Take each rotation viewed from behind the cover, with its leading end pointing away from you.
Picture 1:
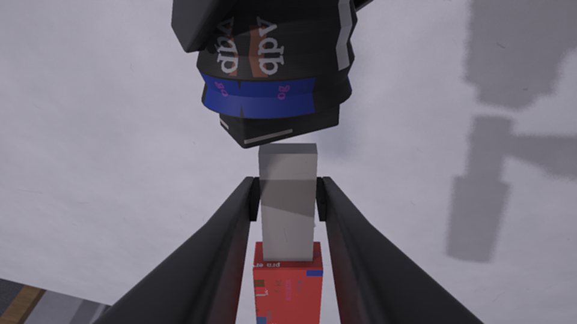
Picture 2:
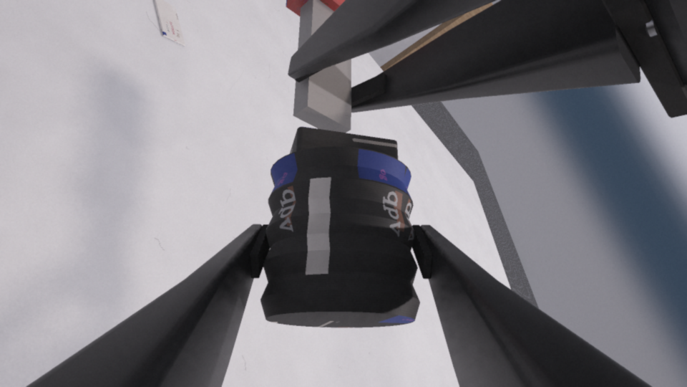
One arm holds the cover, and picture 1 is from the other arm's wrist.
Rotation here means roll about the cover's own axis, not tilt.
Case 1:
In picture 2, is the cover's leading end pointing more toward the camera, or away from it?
away

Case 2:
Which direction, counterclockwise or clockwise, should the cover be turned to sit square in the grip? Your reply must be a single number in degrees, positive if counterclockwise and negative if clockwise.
15

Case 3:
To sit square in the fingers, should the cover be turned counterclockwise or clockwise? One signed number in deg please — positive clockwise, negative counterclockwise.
-15
